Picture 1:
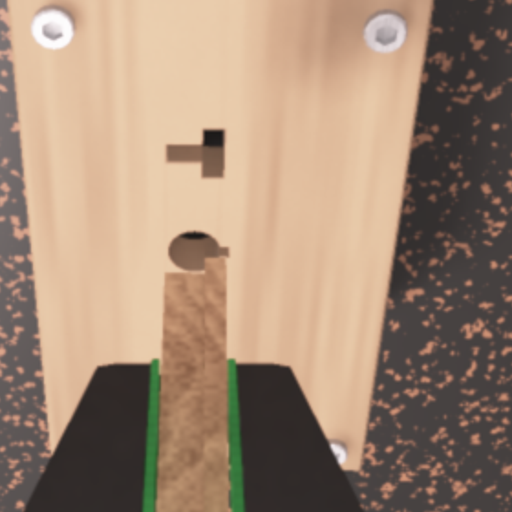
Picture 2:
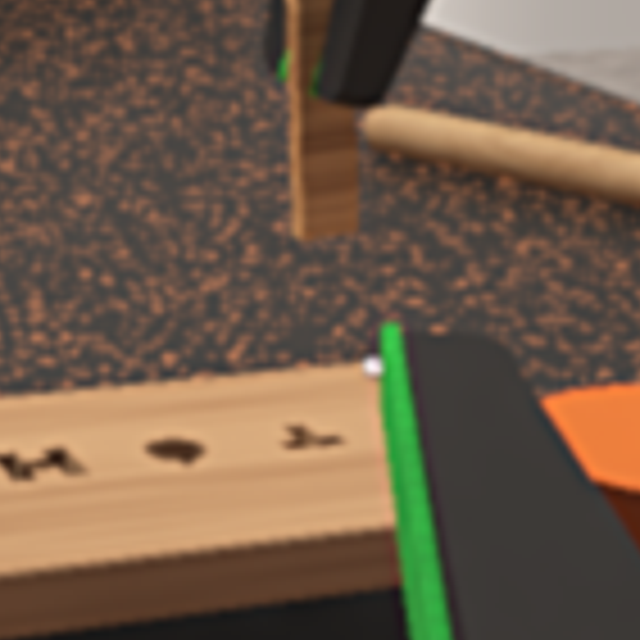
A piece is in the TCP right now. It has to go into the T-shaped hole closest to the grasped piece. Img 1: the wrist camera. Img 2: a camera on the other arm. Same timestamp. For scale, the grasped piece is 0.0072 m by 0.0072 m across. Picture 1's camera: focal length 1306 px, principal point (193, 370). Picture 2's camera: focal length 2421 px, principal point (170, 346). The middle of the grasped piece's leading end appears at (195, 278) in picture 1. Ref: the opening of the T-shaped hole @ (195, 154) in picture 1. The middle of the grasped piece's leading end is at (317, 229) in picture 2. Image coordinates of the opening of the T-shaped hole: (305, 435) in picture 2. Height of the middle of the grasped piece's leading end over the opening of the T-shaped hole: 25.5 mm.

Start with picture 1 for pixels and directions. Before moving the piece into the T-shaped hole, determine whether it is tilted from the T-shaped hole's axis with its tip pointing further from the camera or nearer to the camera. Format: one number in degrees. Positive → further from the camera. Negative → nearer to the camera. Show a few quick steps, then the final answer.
If it were straight, the piece would be seen about 41° from end-on
It's seen about 45° from end-on
Its tail end leans 45 - 41 = 4° further from the camera, so its tip points nearer to the camera
So: -4
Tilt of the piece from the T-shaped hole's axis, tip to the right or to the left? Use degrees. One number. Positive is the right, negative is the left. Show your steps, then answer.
Tip at (195, 278)
30 mm back along its center line: (192, 483)
If it were straight, that would be at (194, 470)
The difference has a component of 1.4 px to the left
At about 9.71 px/mm, that's 1.4 / 9.71 = 0.1 mm
Its tail end leans asin(0.1 / 30) = 0° that way
So: 0
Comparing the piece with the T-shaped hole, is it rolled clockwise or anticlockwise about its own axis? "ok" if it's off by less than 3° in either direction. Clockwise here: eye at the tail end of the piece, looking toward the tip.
ok
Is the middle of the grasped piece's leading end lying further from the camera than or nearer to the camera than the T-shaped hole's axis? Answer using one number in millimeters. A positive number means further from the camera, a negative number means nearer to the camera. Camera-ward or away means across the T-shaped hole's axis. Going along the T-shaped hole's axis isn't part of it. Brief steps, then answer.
Picture 1: tip at (195, 278), T-shaped hole at (195, 154)
Picture 2: tip at (317, 229), T-shaped hole at (305, 435)
Let g be the gap along the axis, d the offset away from picture 1's camera, and s the offset to the right in picture 1
s ≈ 0.0 mm
In picture 1 it looks 14.6 mm out along the axis: 0.58 g + 0.82 d = 14.6
In picture 2 it looks 24.0 mm out along the axis: 0.94 g - 0.15 d - 0.31 s = 24.0
Solving: g = 25.5 mm, d = -0.2 mm
So: -0.2
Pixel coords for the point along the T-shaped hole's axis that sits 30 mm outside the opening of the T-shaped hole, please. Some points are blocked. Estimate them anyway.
(195, 304)
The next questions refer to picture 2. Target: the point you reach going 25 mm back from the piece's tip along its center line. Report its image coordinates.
(312, 16)
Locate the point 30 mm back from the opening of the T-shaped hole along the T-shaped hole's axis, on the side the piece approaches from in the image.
(318, 191)
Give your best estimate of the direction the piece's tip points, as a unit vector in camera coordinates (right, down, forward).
[0.04, 0.94, 0.33]
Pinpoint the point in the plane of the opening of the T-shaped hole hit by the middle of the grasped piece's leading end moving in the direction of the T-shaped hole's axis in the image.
(306, 435)
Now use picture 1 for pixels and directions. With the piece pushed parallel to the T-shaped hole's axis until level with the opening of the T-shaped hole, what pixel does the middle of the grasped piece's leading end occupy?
(195, 153)
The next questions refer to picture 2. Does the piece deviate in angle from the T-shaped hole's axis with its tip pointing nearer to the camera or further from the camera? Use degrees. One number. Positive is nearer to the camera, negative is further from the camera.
-2
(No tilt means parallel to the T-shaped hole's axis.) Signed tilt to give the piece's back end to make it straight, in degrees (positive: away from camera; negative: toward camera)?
+2°
